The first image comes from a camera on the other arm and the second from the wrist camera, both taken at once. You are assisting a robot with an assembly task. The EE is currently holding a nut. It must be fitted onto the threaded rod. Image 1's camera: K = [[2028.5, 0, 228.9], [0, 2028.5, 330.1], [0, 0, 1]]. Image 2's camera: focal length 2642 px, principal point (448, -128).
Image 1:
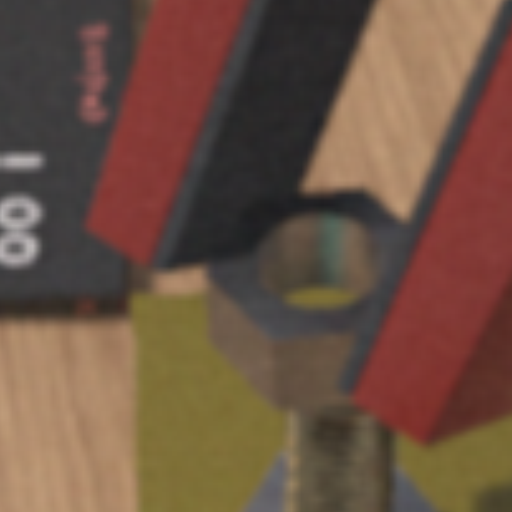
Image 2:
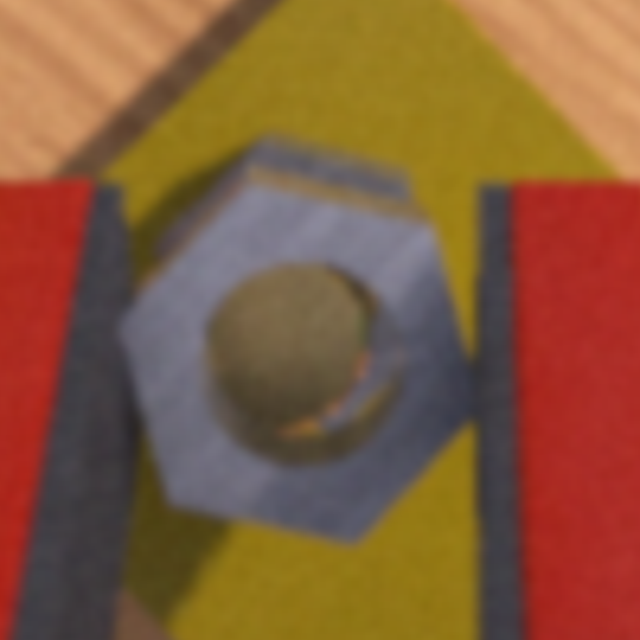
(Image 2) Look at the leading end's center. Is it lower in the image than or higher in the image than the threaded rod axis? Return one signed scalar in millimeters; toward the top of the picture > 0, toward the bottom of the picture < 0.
1.5

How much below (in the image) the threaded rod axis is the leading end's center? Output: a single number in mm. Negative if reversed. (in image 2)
-1.5

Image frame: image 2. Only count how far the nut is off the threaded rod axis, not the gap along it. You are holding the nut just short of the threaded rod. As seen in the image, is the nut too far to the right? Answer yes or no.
Yes

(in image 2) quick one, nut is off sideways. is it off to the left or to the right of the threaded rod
to the right
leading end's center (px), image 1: (321, 333)
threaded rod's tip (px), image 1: (345, 370)
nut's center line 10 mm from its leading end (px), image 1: (320, 262)
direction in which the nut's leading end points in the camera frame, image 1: [0.05, 0.68, 0.73]
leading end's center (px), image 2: (302, 335)
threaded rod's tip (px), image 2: (276, 345)
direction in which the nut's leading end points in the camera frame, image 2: [-0.05, 0.01, 1.00]
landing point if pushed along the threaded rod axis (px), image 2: (307, 321)
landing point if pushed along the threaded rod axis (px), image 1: (320, 369)

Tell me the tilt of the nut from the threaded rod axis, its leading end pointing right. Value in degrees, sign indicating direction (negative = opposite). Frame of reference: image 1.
2
